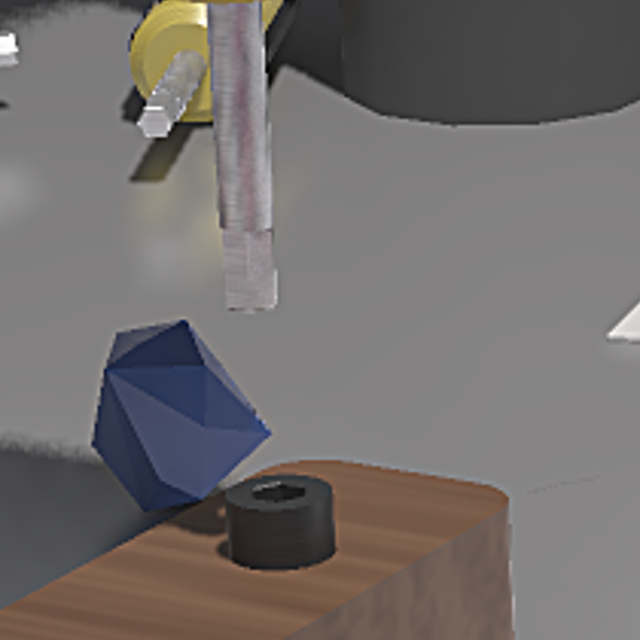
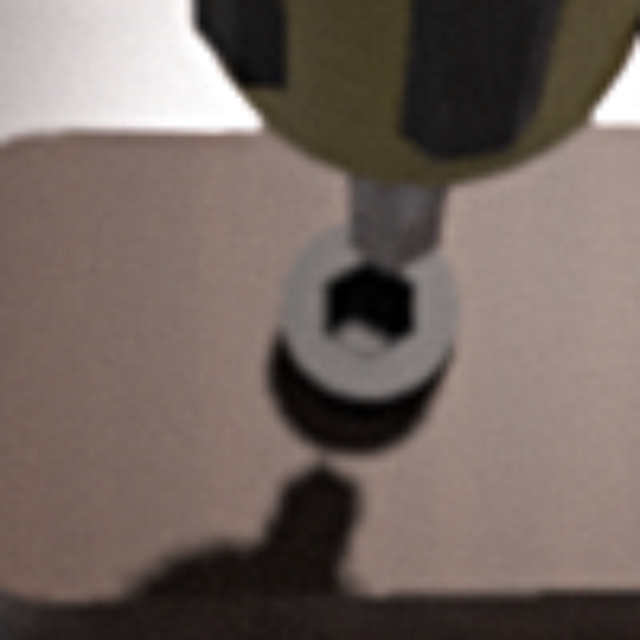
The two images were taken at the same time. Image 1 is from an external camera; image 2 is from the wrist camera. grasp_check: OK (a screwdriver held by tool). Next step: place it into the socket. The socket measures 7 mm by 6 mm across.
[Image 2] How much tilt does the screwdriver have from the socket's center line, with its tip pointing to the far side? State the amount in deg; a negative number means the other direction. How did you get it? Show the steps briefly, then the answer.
If it were straight, the screwdriver would be seen about 18° from end-on
It's seen about 18° from end-on
Its rear end leans 18 - 18 = 0°
So: 0

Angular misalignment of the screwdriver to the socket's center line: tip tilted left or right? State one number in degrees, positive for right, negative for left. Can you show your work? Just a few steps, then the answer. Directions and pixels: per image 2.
Tip at [393, 226]
30 mm back along its center line: [413, 44]
If it were straight, that would be at [413, 44]
The difference has a component of 0.0 px left
At about 19.25 px/mm, that's 0.0 / 19.25 = 0.0 mm
Its rear end leans asin(0.0 / 30) = 0° that way
So: 0

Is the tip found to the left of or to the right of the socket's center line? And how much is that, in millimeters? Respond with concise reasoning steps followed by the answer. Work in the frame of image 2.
Tip at [393, 226], socket at [369, 307]
Gap along the axis ≈ 23.4 mm
Pushed straight in, it lands at [382, 329]
Its miss has a component of 14.6 px right
Scale that way ≈ 14.1 px/mm
Offset = 14.6 / 14.1 = 1.0 mm
So: Right, 1.0 mm

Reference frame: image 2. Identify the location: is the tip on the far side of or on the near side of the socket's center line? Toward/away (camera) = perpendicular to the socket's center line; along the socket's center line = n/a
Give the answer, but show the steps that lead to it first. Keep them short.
Image 2: tip at [393, 226], socket at [369, 307]
Image 1: tip at [252, 305], socket at [278, 492]
Let g be the gap along the axis, d the offset away from image 2's camera, and s the offset to the right in image 2
s ≈ 1.0 mm
In image 2 it looks 5.1 mm out along the axis: 0.28 g + 0.96 d - 0.01 s = 5.1
In image 1 it looks 22.1 mm out along the axis: 0.94 g - 0.22 d - 0.25 s = 22.1
Solving: g = 23.4 mm, d = -1.5 mm
So: Near side

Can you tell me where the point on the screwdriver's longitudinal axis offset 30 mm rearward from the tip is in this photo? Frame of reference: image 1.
[237, 58]

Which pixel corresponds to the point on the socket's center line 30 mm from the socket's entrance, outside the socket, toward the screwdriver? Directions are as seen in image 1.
[264, 251]

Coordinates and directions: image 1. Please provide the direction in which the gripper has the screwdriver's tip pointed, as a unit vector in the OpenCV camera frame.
[0.00, 0.94, 0.34]

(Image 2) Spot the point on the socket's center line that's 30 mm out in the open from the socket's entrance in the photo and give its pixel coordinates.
[382, 165]

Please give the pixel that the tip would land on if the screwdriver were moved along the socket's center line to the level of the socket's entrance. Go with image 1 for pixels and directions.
[263, 492]

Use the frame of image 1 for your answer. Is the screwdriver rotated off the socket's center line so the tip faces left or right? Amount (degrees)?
0°

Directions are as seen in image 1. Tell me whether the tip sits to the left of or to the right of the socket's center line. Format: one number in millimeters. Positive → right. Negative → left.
-1.8

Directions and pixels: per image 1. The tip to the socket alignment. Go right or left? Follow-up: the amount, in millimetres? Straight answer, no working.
Right, 1.8 mm
